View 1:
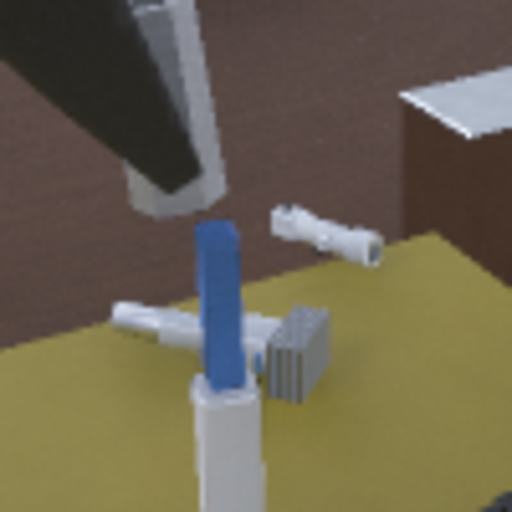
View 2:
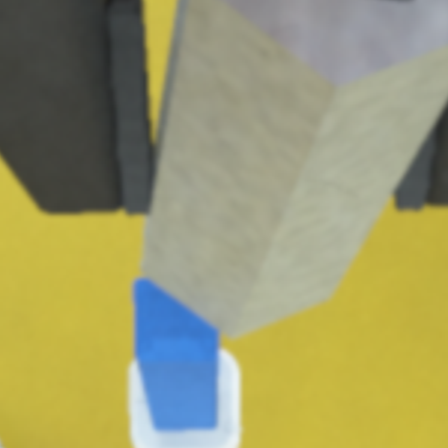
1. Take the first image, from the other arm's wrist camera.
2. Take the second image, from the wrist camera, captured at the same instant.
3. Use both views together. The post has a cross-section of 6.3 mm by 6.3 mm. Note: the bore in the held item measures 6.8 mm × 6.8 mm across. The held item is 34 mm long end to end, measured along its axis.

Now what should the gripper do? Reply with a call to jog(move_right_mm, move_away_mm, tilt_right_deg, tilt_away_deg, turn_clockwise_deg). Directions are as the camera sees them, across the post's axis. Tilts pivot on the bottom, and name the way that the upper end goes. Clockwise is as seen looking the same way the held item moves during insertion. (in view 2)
jog(-4.7, -4.9, -7, -5, -7)
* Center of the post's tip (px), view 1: (215,226)
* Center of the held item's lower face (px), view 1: (180,201)
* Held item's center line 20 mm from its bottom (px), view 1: (159,85)
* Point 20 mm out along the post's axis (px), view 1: (208,113)
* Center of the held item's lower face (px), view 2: (239,234)
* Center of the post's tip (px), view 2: (175,314)
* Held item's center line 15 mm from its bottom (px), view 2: (276,129)
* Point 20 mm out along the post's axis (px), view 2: (166,219)
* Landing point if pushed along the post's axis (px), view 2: (238,248)
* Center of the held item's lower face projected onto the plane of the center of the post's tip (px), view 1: (181,217)
